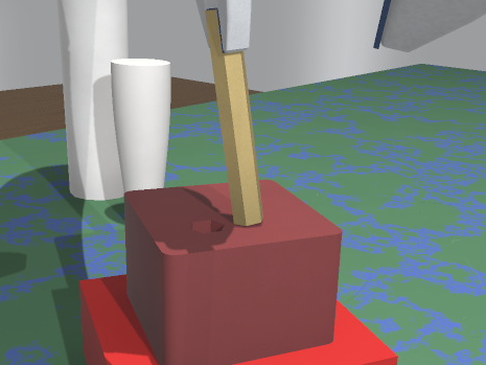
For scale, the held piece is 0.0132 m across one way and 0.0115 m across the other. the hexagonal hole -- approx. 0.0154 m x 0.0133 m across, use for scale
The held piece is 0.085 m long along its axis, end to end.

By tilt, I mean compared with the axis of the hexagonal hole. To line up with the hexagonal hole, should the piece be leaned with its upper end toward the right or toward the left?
Its upper end should be leaned toward the right.
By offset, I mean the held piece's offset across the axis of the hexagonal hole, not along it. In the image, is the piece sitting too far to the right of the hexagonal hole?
Yes
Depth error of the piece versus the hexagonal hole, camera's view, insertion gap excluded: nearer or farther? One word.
farther
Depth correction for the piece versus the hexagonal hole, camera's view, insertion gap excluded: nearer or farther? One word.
nearer
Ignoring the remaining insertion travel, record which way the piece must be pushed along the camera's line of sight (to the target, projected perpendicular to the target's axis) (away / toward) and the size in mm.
Toward, 5 mm
